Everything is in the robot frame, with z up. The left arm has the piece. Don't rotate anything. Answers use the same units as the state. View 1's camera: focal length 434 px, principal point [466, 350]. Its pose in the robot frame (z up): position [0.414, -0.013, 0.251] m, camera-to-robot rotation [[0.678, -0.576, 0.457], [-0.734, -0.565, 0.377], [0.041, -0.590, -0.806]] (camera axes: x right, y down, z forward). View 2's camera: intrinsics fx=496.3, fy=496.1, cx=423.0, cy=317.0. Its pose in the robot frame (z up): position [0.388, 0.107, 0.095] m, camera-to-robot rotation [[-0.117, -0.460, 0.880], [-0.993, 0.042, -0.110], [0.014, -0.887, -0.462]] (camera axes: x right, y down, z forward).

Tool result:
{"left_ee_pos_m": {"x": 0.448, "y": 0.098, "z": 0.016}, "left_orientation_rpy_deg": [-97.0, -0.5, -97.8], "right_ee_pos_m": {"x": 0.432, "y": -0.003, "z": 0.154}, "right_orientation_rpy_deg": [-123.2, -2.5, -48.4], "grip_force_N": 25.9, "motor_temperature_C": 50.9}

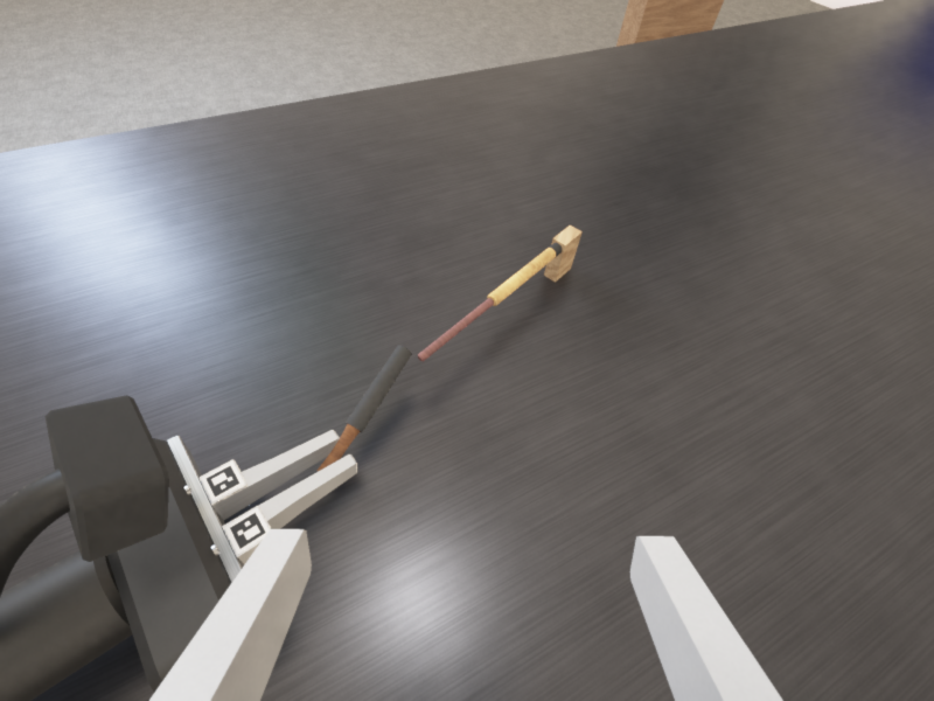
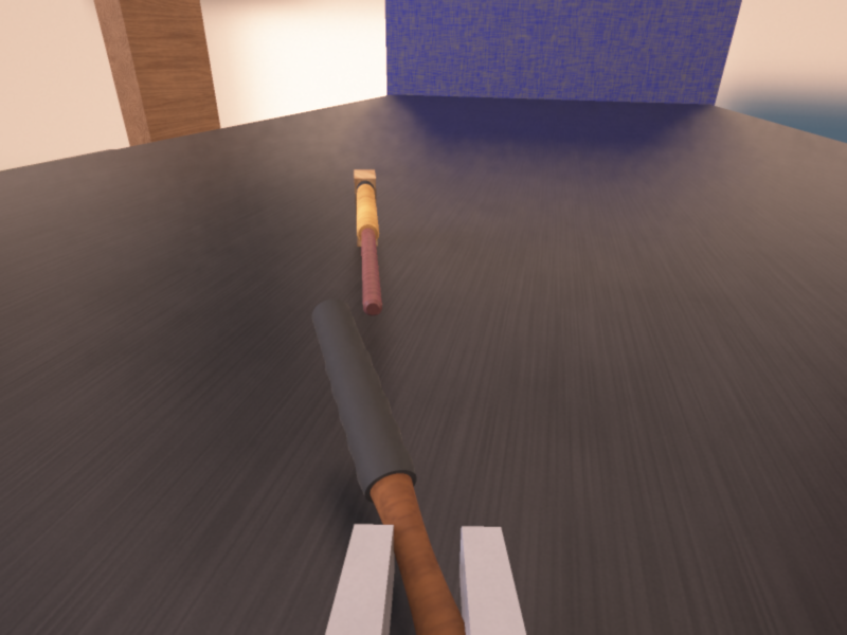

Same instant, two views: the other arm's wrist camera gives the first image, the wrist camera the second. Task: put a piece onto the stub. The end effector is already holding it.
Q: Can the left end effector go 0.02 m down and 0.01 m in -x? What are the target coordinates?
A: {"x": 0.438, "y": 0.098, "z": -0.004}
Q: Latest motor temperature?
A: 50.9 C
